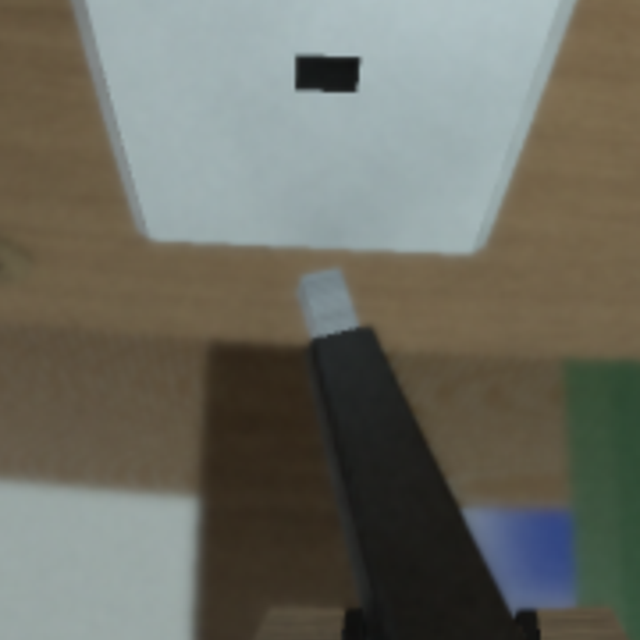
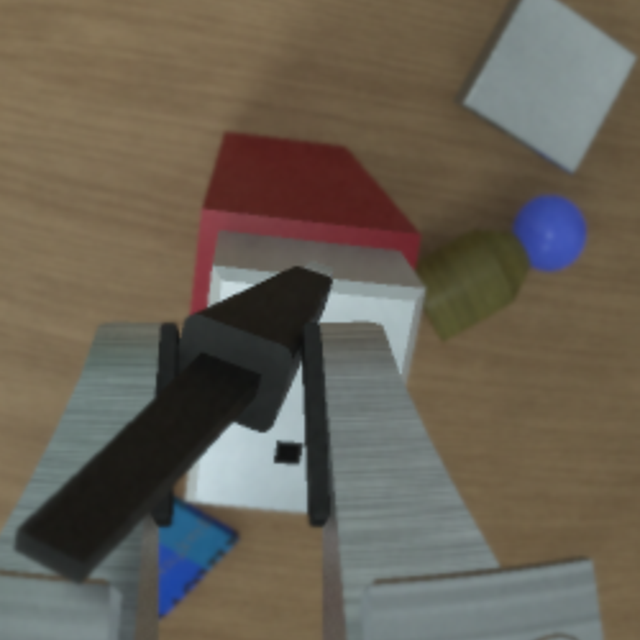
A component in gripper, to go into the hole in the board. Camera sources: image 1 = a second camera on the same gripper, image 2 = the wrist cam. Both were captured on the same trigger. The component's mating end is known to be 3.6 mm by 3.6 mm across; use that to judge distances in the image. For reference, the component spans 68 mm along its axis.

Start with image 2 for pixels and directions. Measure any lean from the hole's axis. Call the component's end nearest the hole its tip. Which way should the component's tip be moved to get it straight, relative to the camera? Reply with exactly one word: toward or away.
toward
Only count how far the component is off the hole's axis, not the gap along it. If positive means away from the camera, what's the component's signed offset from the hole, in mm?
-28.7 mm
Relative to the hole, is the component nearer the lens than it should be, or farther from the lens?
Nearer
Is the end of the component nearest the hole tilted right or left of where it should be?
right
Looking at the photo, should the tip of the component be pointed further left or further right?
It should be pointed further left.
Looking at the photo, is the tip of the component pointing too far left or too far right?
It's pointing too far right.
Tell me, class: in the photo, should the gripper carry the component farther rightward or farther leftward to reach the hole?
It should carry it farther leftward.
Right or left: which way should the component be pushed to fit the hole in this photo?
It should be pushed to the left.
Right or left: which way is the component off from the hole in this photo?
It's off to the right.
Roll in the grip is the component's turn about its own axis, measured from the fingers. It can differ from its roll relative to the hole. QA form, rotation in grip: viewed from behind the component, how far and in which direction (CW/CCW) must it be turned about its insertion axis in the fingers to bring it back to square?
14° CCW
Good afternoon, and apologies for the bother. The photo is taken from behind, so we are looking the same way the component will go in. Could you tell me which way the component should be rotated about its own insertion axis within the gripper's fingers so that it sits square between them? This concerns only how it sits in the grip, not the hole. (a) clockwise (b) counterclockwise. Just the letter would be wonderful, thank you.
b
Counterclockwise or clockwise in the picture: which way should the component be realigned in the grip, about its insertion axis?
counterclockwise
